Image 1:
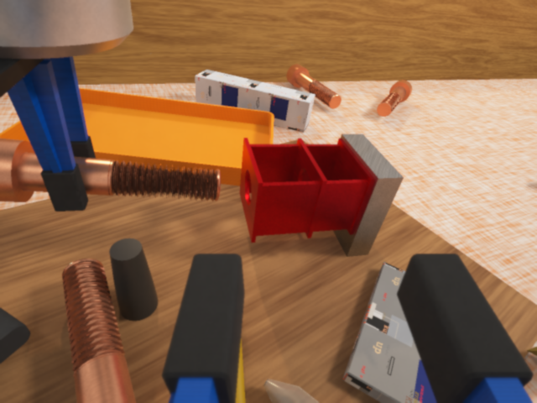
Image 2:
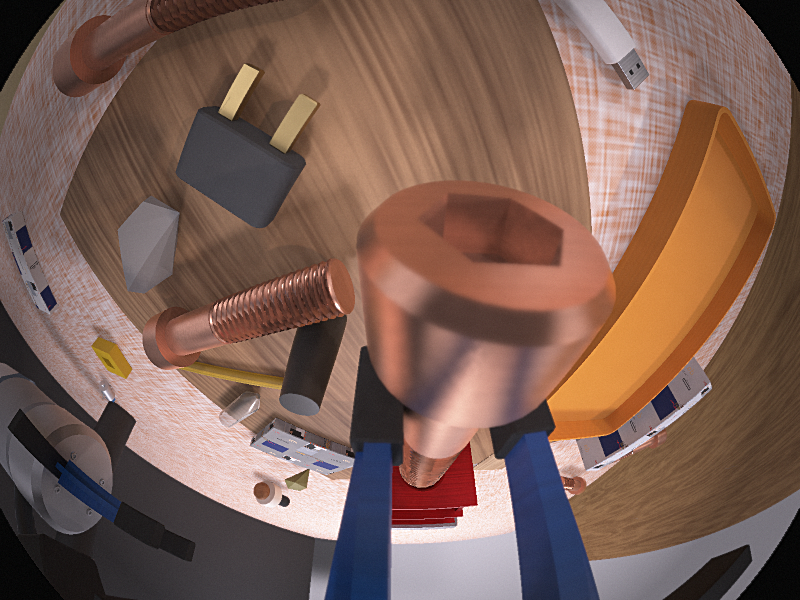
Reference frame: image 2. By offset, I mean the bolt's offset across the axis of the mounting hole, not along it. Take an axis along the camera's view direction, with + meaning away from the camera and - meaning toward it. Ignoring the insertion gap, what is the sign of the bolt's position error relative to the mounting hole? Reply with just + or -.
-

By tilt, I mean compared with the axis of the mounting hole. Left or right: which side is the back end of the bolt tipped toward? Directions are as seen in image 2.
Right

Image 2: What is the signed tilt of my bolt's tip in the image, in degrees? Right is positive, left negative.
-2°

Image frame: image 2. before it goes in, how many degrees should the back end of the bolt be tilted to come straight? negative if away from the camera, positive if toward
-6°

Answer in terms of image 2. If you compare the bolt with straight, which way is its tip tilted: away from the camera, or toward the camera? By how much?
Away from the camera, 6 degrees

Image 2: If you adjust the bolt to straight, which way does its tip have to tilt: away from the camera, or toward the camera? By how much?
Toward the camera, 6 degrees

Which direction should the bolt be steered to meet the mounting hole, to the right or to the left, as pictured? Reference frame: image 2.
It should be steered to the right.

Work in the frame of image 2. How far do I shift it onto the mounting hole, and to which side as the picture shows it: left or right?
1.3 mm to the right
